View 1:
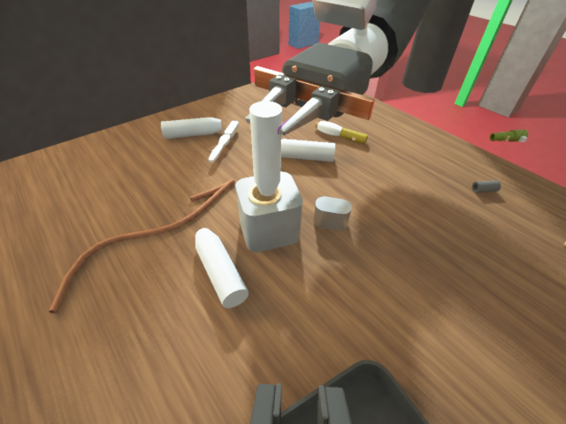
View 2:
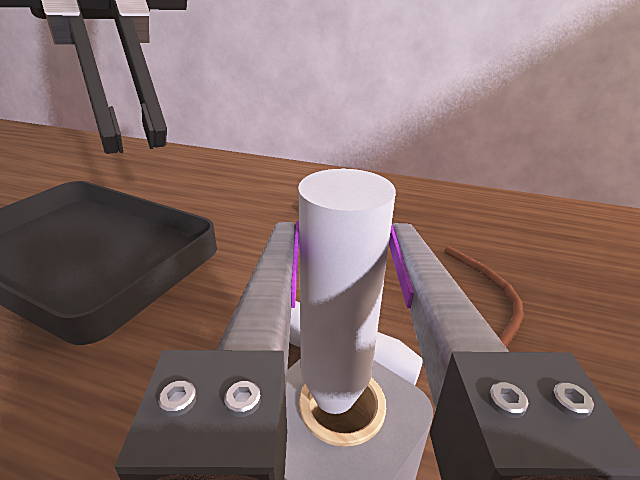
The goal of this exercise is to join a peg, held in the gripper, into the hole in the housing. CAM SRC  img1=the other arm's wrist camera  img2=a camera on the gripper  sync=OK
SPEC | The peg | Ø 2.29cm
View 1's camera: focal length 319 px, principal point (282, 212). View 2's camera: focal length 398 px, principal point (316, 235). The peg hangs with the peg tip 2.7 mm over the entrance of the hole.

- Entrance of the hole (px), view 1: (265, 192)
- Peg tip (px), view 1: (267, 190)
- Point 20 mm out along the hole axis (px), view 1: (264, 174)
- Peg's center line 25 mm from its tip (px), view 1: (267, 168)
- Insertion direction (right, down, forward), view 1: [-0.02, 0.70, 0.71]
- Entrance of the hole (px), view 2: (342, 400)
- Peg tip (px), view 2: (334, 395)
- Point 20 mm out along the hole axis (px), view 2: (345, 361)
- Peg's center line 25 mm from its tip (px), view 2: (337, 344)
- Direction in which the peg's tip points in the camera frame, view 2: [-0.01, 0.85, 0.53]
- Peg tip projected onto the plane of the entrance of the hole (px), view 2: (334, 400)
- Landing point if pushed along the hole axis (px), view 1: (267, 193)
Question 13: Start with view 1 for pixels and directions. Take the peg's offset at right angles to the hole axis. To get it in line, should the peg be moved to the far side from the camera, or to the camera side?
To the far side from the camera, 2 mm.
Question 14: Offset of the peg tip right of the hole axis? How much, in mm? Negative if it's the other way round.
2
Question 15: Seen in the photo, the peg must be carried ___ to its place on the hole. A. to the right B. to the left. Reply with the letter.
B
